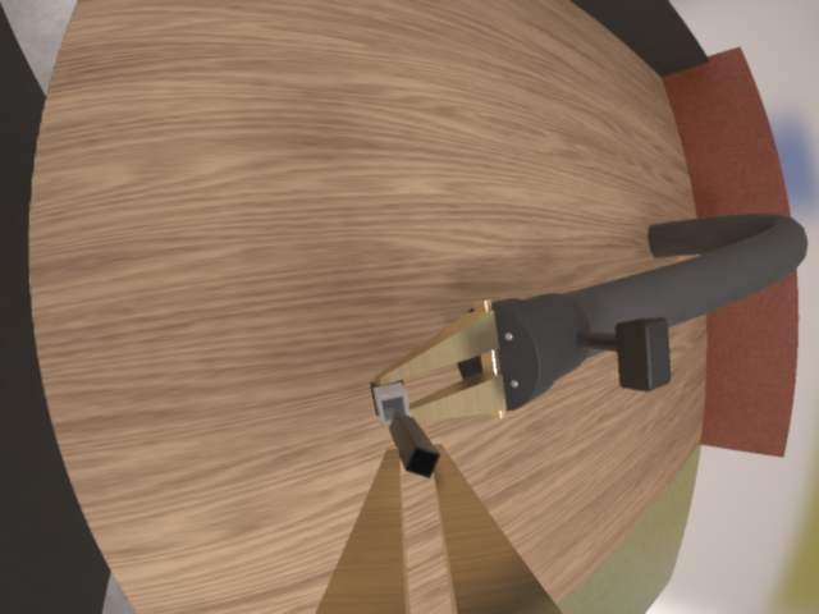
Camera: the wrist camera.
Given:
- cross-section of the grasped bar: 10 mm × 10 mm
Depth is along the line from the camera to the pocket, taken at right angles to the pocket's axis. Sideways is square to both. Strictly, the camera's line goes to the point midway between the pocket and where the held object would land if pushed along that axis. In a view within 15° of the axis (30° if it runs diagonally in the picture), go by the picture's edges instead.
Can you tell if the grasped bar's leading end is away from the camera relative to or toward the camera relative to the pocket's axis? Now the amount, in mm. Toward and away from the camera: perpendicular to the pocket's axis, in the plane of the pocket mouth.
3.7 mm away
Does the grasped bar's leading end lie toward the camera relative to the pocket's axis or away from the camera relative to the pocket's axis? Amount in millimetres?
3.7 mm away
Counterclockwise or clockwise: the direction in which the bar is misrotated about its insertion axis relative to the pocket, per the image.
clockwise
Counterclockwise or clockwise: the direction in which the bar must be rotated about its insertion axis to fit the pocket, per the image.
counterclockwise
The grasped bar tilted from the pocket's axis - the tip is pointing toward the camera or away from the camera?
Away
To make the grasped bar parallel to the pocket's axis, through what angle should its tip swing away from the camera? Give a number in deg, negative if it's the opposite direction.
-4
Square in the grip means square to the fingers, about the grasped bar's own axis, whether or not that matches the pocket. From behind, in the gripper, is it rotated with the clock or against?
with
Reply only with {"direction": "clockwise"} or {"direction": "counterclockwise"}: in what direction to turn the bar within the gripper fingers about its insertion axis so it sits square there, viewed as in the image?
{"direction": "counterclockwise"}
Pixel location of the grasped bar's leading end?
(401, 423)
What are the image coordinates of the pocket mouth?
(394, 408)
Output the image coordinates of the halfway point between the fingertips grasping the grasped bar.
(414, 451)
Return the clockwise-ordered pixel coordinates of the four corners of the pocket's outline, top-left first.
(381, 400), (402, 396), (406, 416), (385, 421)
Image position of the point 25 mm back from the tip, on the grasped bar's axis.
(409, 438)
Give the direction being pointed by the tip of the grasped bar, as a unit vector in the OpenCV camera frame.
[-0.16, 0.03, 0.99]
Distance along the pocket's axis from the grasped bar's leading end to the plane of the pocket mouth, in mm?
14.7 mm
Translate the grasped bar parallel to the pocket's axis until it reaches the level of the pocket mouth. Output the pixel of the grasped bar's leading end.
(397, 414)
